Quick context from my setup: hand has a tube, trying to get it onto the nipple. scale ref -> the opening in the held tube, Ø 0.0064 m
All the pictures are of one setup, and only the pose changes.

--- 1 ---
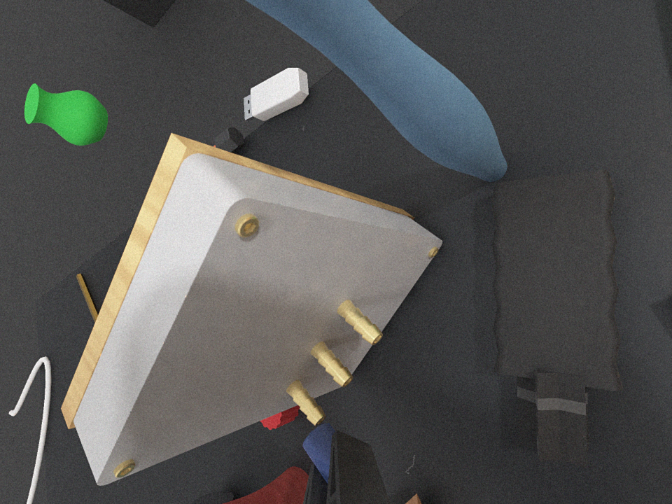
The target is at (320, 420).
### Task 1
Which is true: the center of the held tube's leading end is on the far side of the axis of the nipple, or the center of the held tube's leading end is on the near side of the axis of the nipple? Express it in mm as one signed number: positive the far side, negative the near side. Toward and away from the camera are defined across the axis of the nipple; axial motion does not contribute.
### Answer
3.4

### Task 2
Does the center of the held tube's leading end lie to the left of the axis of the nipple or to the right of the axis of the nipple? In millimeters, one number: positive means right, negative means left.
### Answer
-3.9

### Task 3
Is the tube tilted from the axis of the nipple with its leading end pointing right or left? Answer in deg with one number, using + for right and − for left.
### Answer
2

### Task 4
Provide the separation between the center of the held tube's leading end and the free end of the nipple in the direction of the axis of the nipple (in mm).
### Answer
1.5

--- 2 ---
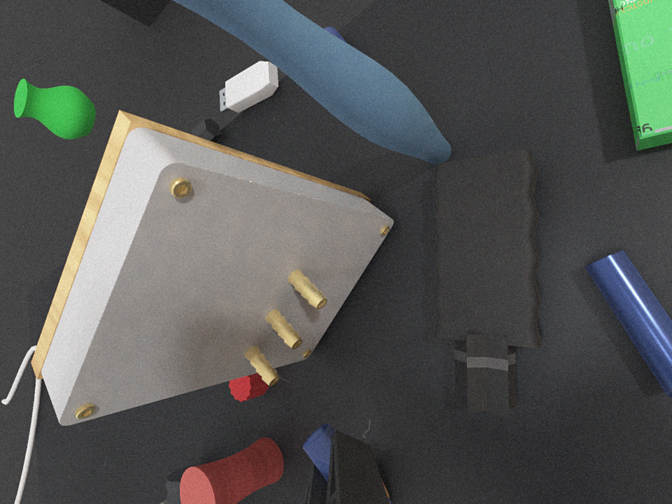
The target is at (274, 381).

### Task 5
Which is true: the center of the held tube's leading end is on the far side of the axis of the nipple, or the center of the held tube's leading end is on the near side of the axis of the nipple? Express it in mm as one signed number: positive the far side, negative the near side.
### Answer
0.0

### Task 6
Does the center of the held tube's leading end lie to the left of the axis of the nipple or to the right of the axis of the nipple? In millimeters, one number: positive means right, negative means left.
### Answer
0.0

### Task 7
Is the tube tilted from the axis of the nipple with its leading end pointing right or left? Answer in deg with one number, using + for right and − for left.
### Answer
0

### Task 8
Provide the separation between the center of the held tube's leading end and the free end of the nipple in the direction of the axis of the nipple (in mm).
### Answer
24.6

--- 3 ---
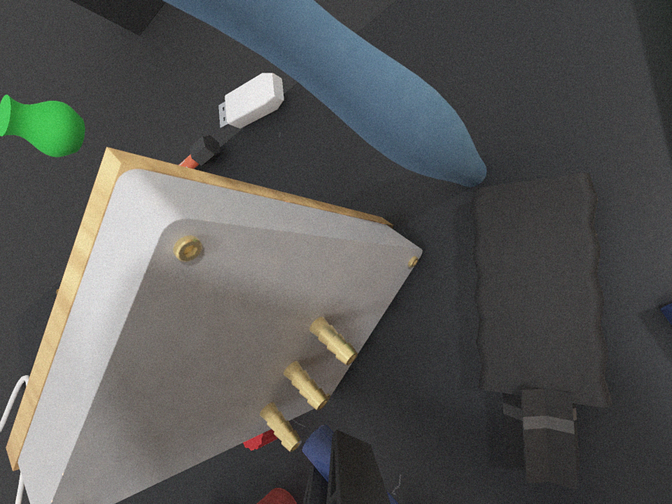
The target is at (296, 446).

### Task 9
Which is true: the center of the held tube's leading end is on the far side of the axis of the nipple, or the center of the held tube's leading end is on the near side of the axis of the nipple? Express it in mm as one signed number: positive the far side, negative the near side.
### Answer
7.1

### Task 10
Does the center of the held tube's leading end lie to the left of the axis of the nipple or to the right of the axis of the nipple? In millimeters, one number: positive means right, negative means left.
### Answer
6.1

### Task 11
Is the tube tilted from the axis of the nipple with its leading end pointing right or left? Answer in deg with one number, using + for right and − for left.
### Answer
-2

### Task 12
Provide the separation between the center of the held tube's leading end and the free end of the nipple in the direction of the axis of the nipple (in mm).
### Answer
0.4

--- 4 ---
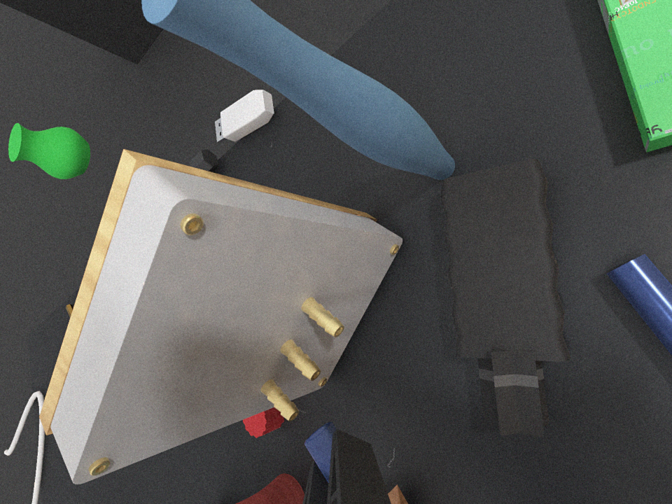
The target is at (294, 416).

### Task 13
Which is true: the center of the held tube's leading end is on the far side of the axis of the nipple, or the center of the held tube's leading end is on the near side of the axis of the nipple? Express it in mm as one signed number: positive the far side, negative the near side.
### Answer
-2.0

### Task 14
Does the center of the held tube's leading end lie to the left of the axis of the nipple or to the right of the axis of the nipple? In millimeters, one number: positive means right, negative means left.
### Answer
2.3

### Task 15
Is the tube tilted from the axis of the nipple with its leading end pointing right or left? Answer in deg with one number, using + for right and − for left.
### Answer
9

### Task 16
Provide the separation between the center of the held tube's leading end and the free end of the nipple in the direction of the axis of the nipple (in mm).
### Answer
10.8

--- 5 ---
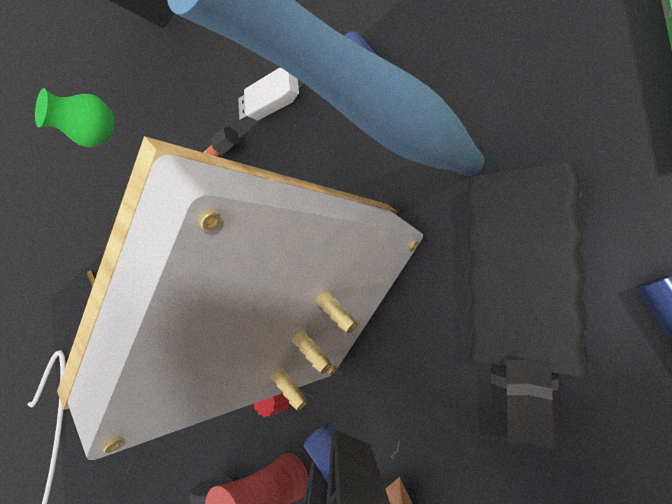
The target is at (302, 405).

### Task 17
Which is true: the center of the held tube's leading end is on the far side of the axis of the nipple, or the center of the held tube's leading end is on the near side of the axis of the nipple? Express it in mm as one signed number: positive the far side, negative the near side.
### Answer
-1.4

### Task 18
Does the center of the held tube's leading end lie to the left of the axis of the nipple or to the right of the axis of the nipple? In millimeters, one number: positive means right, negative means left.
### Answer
-1.7

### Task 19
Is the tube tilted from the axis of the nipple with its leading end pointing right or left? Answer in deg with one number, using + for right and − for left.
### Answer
2

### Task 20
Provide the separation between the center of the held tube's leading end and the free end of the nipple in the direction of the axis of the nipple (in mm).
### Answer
11.1

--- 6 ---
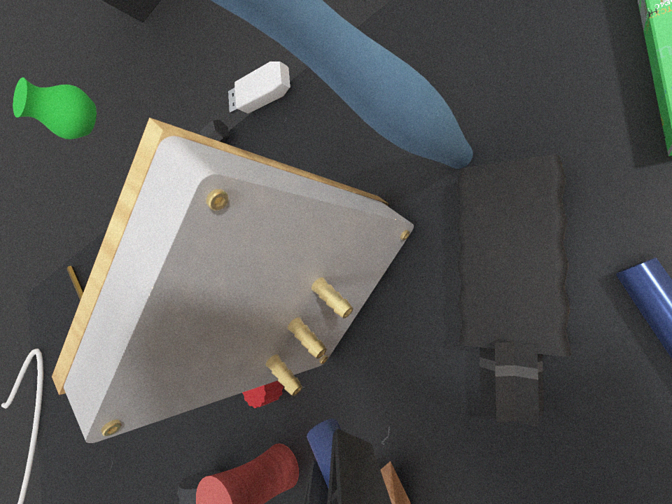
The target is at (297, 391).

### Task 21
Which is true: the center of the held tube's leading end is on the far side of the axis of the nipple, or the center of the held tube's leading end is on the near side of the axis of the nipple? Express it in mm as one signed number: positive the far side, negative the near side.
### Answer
-0.3

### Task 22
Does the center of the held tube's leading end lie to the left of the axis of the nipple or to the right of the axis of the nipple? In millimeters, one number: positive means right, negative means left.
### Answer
-1.5

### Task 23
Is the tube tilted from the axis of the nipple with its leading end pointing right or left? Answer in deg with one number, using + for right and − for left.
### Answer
14

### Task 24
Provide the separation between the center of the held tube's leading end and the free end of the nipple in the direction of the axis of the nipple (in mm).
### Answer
15.5
